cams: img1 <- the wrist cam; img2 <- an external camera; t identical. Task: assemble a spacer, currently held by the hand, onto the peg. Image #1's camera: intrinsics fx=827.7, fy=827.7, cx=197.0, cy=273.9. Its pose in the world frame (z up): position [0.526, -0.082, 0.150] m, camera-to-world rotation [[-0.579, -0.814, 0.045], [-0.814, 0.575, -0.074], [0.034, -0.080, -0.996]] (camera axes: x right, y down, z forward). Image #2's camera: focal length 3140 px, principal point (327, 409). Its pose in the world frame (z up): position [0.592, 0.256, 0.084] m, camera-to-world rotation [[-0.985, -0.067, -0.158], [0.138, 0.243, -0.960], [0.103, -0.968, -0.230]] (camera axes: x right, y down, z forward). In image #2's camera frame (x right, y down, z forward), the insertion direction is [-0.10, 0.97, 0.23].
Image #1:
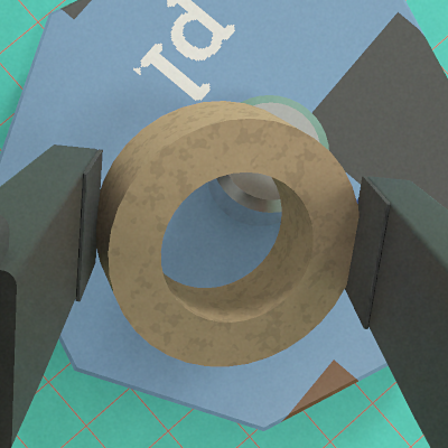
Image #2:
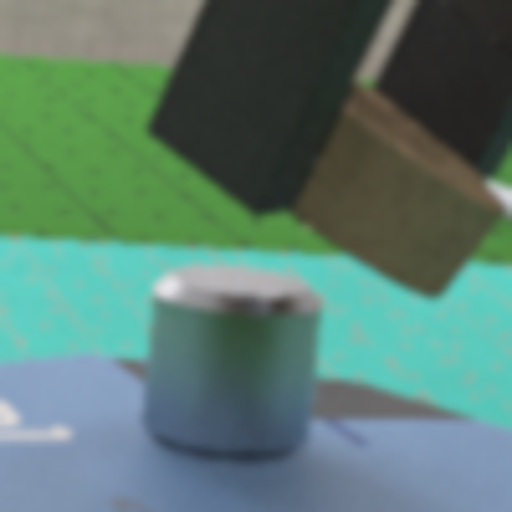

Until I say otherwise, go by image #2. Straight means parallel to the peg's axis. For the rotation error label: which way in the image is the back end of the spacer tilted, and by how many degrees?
Right, 30°

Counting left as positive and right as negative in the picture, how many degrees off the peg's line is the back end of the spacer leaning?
-30°

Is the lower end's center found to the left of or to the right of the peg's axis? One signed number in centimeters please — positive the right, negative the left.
0.76

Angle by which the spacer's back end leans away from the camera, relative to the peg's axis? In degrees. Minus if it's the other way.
0

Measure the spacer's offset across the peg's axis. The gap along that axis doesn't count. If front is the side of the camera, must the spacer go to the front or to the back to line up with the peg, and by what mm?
To the back, 16.0 mm.

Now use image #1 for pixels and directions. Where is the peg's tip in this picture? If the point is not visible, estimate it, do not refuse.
(271, 151)

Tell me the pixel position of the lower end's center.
(213, 221)

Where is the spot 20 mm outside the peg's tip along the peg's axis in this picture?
(288, 120)

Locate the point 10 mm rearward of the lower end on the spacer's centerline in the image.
(232, 242)

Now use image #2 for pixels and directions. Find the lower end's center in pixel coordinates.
(312, 203)

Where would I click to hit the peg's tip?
(240, 280)

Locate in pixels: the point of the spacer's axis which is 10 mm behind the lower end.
(362, 134)

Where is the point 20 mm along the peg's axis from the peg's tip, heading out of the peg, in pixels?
(256, 117)

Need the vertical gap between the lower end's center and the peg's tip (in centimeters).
1.30

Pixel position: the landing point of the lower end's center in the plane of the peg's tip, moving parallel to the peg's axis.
(300, 313)

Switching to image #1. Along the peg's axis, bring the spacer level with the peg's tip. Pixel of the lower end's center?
(209, 232)

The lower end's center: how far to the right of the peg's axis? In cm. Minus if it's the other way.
-1.07

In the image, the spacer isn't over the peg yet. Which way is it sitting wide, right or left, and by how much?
Left, 10.7 mm

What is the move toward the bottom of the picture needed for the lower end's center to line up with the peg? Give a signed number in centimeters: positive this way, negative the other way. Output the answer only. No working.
-1.41

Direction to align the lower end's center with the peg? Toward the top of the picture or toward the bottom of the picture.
up
